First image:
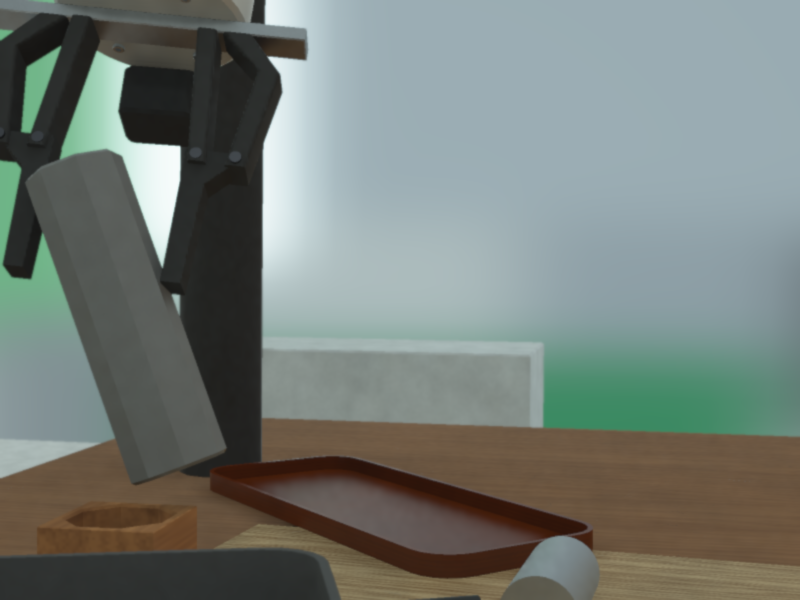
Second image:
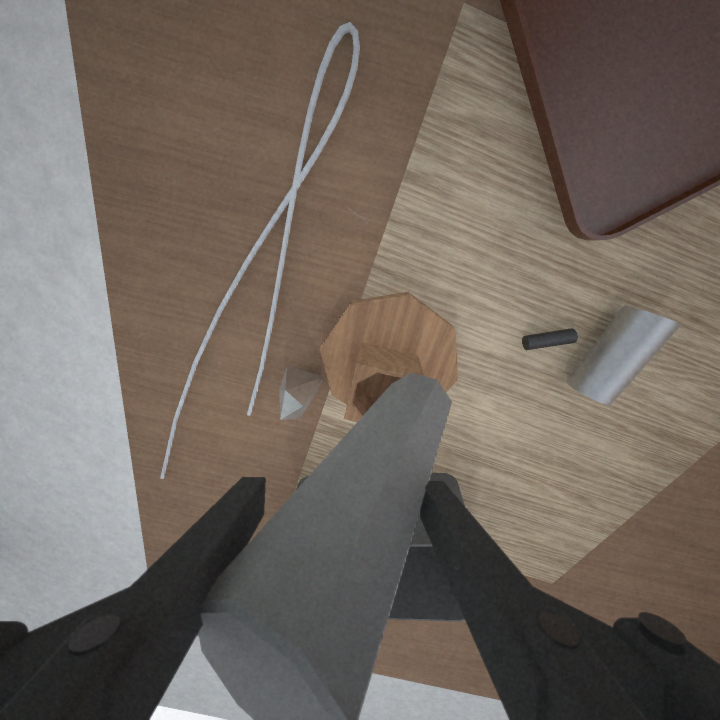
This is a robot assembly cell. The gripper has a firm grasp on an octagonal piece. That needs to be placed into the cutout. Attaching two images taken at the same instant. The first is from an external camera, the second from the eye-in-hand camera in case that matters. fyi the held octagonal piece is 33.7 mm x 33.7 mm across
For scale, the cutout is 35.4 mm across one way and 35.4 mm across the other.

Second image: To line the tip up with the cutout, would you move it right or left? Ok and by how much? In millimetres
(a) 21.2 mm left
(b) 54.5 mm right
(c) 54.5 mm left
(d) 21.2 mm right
a
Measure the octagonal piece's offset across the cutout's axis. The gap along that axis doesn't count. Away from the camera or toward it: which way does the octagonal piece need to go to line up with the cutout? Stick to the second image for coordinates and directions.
away
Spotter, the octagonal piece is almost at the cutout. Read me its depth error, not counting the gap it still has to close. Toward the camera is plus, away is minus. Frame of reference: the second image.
+6.4 mm
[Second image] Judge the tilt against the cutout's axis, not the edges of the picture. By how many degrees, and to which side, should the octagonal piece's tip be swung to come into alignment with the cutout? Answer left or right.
19.2 degrees, left
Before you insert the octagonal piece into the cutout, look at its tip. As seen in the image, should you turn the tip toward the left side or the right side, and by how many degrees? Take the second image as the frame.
The left side, 19.2 degrees
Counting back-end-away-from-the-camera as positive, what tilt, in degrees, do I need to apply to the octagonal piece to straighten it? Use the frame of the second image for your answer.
8.5 degrees
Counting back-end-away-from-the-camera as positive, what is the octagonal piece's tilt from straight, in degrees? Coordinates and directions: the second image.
-8.5 degrees
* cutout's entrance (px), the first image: (120, 515)
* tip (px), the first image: (180, 468)
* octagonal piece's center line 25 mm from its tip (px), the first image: (157, 404)
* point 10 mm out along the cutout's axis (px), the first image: (120, 487)
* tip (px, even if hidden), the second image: (418, 402)
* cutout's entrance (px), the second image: (382, 400)
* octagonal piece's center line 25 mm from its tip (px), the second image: (406, 424)
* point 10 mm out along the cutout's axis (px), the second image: (382, 409)
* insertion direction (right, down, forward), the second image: [0.07, -0.40, 0.91]
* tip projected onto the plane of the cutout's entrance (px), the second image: (415, 388)
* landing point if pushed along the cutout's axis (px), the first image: (180, 509)
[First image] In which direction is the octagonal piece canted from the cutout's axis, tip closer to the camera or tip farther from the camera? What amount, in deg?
9.3° closer
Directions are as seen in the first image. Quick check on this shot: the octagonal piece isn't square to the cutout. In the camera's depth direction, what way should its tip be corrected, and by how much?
Away from the camera, 9.3°
